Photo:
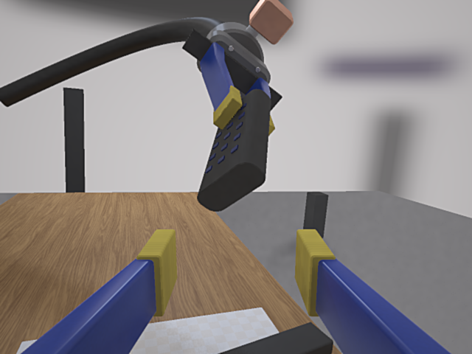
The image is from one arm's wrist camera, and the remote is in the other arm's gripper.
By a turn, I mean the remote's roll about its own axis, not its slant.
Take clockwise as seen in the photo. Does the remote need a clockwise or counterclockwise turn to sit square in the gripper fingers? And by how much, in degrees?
counterclockwise, 6°
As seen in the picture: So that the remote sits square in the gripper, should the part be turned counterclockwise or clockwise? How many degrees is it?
counterclockwise, 6°
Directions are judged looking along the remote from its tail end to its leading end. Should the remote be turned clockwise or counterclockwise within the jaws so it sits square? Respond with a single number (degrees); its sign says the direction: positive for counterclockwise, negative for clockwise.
-6
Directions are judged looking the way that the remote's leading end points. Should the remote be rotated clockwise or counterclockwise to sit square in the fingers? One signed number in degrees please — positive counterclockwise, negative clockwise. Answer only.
-6
